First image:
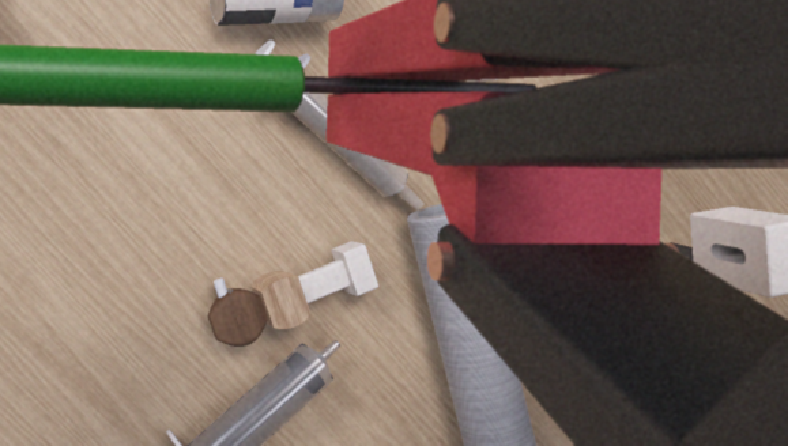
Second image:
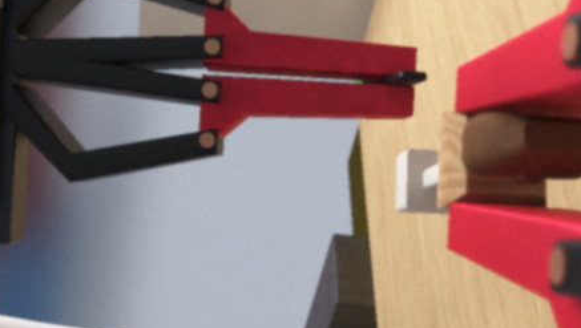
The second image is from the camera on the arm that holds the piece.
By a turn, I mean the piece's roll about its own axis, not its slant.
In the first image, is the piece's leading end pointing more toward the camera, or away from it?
Toward
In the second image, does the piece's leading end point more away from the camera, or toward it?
Away
